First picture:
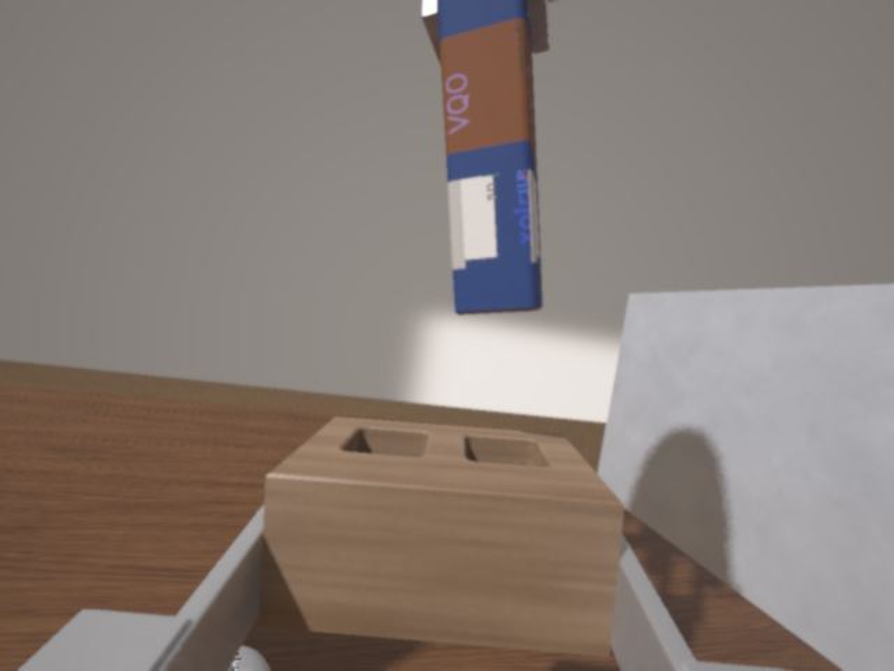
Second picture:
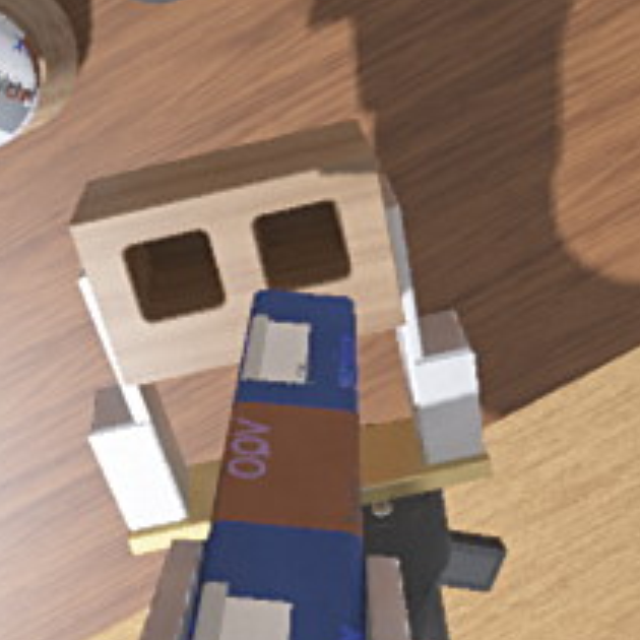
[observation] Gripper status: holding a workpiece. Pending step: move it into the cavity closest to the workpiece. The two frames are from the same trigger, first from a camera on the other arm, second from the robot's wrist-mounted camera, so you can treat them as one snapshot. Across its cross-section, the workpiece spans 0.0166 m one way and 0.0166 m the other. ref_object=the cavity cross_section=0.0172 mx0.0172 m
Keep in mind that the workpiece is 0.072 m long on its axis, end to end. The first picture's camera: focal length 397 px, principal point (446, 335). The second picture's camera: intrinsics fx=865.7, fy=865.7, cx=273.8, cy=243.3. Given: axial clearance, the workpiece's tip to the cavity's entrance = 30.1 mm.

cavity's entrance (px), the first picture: (504, 448)
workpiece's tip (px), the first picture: (501, 312)
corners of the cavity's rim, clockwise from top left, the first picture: (464, 434), (535, 439), (552, 466), (466, 460)
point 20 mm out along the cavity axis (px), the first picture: (511, 359)
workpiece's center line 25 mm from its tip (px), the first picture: (495, 192)
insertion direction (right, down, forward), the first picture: [-0.07, 1.00, 0.06]
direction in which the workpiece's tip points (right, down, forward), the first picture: [0.06, 1.00, 0.06]
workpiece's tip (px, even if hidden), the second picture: (301, 334)
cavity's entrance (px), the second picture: (303, 247)
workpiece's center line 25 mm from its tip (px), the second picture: (293, 428)
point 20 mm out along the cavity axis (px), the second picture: (313, 293)
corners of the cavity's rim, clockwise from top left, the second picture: (250, 217), (338, 197), (354, 276), (270, 295)
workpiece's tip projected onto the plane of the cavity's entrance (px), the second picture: (288, 260)
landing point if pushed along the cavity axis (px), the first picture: (490, 450)

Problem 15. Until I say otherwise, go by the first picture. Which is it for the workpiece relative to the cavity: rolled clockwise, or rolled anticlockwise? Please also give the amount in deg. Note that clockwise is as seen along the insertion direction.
16 degrees clockwise

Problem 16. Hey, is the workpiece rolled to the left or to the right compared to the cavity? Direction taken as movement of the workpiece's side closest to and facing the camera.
left

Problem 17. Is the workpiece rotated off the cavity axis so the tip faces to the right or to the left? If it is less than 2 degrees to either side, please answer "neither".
right

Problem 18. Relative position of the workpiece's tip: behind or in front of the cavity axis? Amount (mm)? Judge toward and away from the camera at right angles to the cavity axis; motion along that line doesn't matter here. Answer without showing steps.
2.3 mm in front

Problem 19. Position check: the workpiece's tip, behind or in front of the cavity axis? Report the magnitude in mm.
2.3 mm in front

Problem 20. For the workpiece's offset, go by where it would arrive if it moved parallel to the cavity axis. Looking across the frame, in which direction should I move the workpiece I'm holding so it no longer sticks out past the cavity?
To the right.

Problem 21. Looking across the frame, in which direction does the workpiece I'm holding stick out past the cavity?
To the left.

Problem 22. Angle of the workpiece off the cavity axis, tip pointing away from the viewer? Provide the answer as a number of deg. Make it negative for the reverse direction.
1

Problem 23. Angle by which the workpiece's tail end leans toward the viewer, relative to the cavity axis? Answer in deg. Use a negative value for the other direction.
1
